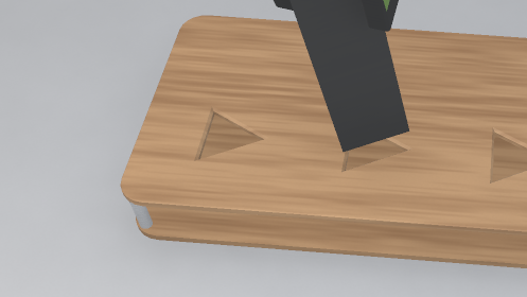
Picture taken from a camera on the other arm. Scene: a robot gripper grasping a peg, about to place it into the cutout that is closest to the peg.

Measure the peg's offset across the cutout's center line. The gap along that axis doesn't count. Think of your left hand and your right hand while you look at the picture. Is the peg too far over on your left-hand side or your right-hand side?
It's too far over on the right-hand side.
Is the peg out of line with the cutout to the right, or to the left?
right
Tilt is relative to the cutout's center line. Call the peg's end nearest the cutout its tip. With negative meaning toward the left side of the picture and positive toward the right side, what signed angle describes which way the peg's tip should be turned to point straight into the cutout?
-11°
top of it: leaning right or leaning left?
left
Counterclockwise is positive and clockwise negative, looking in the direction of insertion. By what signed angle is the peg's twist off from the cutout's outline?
-10°
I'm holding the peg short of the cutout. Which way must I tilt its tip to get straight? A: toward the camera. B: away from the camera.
B
